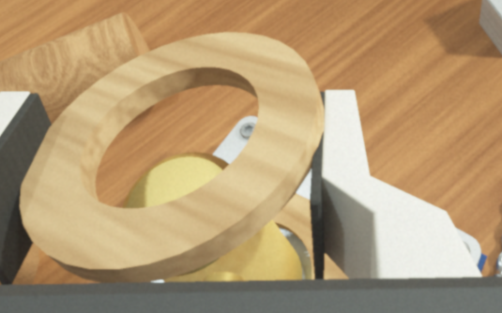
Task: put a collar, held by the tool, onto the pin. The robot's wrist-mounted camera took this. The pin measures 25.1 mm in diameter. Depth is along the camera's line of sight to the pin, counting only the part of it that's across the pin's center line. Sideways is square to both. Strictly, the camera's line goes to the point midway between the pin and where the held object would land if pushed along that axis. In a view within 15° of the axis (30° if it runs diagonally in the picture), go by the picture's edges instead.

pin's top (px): [179, 207]
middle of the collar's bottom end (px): [182, 148]
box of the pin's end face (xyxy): [125, 157, 233, 262]
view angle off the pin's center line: 30°
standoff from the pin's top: 13.1 mm
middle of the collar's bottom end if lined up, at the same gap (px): [150, 181]
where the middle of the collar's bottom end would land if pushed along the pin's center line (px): [207, 177]
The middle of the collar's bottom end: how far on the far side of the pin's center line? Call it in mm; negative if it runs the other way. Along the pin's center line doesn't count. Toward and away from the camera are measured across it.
0.7
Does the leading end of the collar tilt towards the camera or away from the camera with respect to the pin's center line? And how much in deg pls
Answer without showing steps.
16° towards
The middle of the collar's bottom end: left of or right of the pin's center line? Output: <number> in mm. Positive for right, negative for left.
7.5
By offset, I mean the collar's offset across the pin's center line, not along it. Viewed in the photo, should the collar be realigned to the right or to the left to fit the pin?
Left
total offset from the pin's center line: 7.6 mm
